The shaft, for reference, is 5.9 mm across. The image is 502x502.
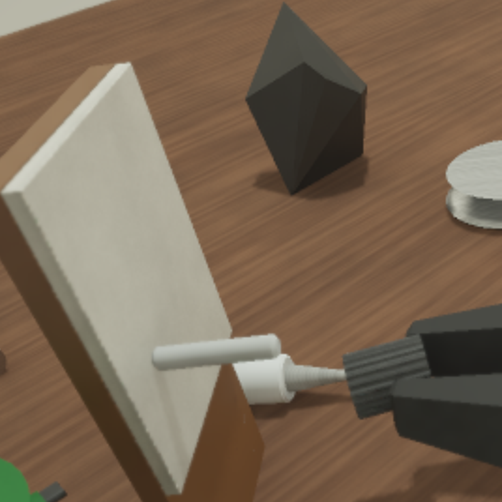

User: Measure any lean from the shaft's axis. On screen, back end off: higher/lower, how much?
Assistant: Higher, 9°

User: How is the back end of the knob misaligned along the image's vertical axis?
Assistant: Tilted up

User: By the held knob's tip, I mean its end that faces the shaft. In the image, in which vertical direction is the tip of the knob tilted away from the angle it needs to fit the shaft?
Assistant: Down

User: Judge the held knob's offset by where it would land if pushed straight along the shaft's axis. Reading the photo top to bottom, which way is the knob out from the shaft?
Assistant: Toward the bottom

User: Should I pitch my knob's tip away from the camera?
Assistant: Yes.

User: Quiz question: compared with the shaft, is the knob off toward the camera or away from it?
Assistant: Away from it

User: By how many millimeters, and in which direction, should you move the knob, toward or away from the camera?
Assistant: 43.0 mm toward the camera
